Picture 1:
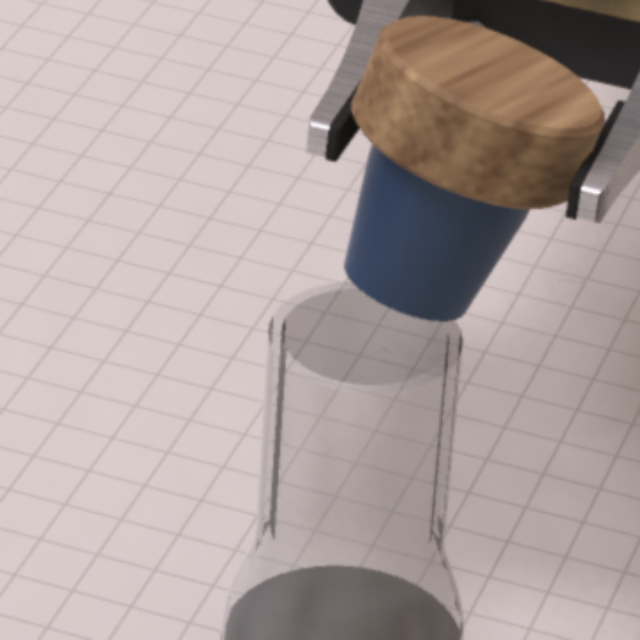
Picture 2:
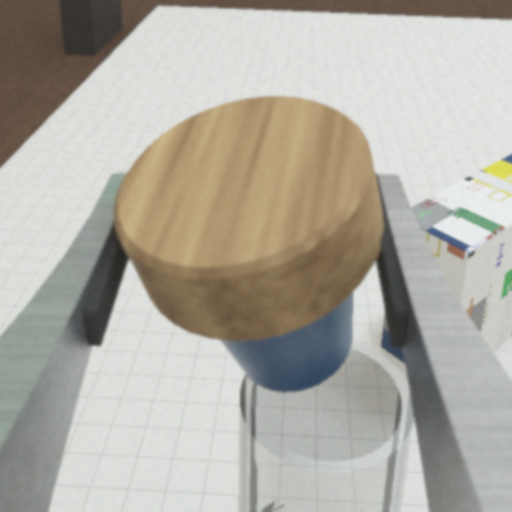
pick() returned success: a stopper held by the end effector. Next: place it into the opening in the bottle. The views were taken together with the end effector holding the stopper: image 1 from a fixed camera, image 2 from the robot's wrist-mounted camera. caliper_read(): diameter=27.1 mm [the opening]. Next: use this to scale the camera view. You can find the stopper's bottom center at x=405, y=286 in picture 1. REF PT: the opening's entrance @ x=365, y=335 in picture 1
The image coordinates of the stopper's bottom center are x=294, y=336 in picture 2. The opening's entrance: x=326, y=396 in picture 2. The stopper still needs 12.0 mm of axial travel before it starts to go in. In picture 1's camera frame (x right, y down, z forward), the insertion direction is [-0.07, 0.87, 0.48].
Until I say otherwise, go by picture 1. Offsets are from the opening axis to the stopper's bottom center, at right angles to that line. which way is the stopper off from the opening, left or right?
right

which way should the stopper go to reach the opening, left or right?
left

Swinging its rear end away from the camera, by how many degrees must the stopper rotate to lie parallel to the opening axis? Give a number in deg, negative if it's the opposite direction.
-10

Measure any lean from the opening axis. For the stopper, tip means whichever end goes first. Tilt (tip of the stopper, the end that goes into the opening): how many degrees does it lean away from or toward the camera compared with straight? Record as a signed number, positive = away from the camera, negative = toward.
-10°

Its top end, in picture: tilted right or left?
right

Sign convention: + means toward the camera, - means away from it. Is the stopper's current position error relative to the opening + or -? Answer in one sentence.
The error is +.

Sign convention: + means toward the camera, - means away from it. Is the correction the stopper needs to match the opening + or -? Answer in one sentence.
The correction is -.
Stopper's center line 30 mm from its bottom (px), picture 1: x=473, y=122
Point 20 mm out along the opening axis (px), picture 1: x=373, y=231
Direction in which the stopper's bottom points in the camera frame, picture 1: [-0.36, 0.88, 0.31]
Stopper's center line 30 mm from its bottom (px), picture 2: x=254, y=214
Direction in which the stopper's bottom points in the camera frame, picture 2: [0.21, 0.81, 0.55]
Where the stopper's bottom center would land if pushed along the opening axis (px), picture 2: x=291, y=389
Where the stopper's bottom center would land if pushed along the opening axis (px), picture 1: x=400, y=348
